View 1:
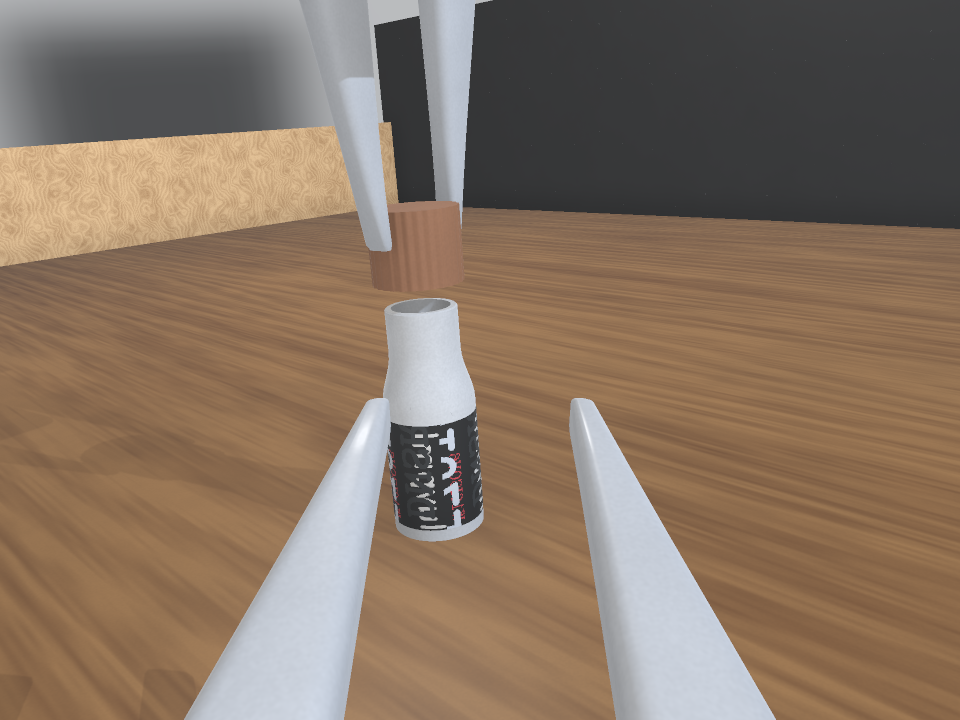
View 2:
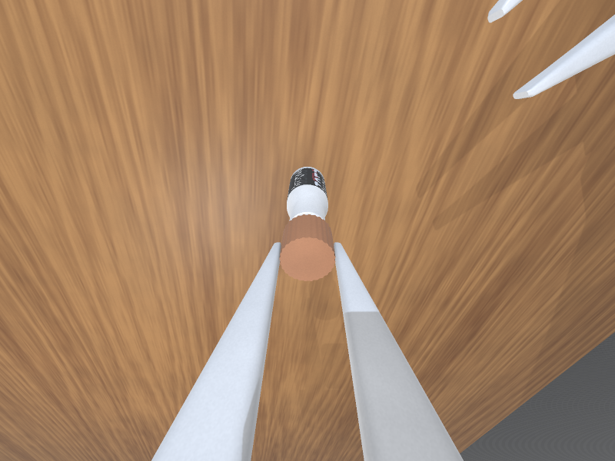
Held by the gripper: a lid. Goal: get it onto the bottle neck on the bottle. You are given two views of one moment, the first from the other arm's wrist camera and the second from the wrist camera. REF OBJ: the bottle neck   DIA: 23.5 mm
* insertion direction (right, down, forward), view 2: [0.00, -0.53, 0.85]
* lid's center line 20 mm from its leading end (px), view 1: (413, 218)
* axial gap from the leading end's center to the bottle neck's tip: 7.9 mm
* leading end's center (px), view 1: (418, 281)
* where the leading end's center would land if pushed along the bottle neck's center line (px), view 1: (420, 305)
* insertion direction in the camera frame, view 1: [0.07, 0.95, 0.29]

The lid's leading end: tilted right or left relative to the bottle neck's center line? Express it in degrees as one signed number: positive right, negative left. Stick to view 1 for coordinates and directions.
0
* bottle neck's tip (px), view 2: (307, 228)

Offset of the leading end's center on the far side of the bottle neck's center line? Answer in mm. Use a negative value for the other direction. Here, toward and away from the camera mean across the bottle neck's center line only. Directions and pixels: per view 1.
-0.1
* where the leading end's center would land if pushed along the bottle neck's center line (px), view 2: (307, 228)
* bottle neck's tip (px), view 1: (420, 305)
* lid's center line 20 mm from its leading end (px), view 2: (307, 256)
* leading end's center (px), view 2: (307, 235)
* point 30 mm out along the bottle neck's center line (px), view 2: (307, 258)
